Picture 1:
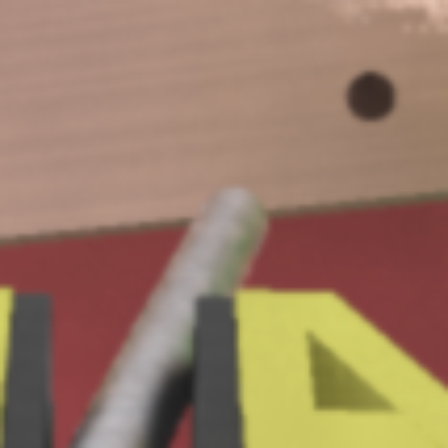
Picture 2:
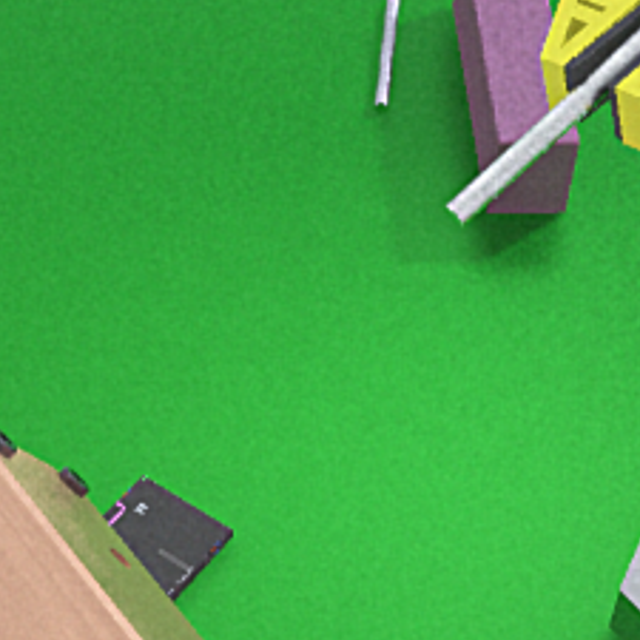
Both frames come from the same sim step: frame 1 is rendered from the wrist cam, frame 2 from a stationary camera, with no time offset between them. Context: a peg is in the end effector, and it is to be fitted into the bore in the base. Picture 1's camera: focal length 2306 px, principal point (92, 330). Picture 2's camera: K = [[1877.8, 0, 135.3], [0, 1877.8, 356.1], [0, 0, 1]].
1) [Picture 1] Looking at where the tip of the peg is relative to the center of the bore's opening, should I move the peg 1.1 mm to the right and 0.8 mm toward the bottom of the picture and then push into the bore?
Not yet. Tilt the peg's back end 7° toward the top of the picture, pivoting on its leading end. Then make that move, and push it straight in.
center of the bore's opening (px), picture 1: (371, 96)
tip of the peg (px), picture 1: (233, 221)
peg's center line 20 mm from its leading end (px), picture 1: (186, 315)
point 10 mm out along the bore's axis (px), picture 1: (361, 107)
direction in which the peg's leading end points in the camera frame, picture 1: [0.19, -0.32, 0.93]
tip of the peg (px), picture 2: (455, 216)
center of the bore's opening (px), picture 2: (119, 557)
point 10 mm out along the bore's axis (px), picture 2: (158, 517)
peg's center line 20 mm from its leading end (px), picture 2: (540, 137)
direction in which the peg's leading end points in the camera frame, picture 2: [-0.74, 0.68, 0.02]
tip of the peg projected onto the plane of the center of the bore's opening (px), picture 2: (120, 559)
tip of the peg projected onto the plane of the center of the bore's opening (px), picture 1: (360, 88)
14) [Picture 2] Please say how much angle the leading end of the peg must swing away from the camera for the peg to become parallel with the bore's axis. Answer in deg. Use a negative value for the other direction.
6
